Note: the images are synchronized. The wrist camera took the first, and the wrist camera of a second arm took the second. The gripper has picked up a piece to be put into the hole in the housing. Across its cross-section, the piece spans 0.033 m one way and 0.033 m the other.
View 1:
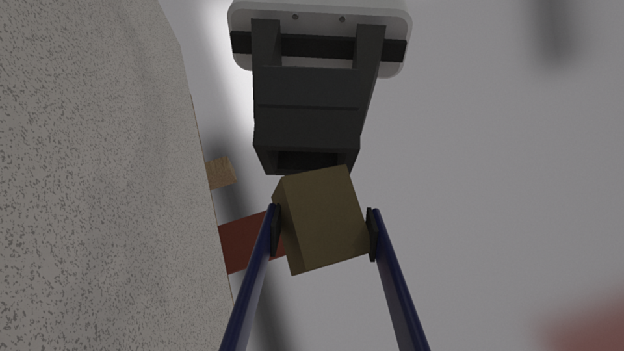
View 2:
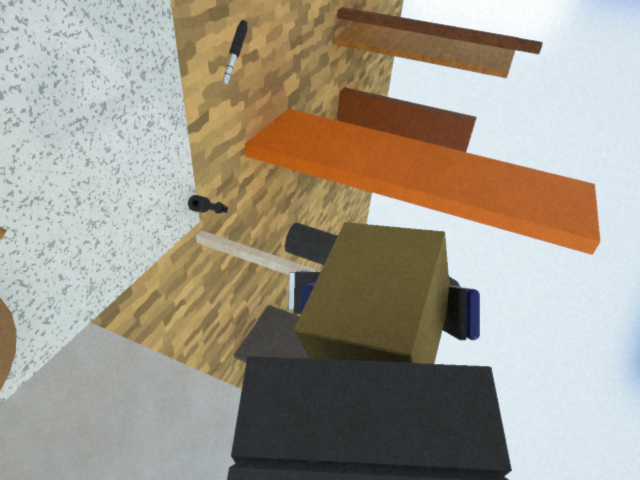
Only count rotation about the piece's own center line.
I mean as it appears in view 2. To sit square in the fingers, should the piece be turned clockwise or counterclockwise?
clockwise
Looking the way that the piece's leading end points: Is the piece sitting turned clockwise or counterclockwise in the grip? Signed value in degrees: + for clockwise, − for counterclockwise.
14.6
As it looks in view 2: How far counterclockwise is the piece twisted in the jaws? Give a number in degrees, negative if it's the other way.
14.6
